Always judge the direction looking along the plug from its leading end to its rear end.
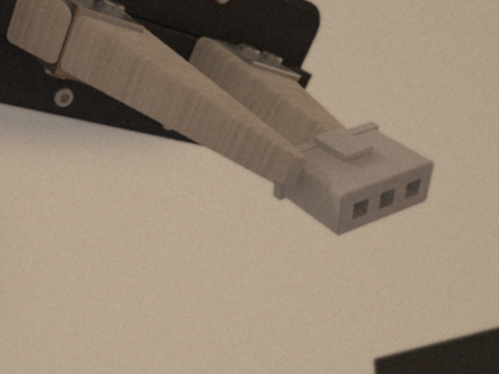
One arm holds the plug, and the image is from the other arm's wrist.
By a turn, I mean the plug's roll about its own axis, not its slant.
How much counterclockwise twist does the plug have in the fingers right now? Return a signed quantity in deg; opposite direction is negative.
26.3
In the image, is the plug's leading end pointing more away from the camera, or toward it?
toward
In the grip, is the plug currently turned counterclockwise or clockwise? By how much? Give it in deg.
counterclockwise, 26.3°
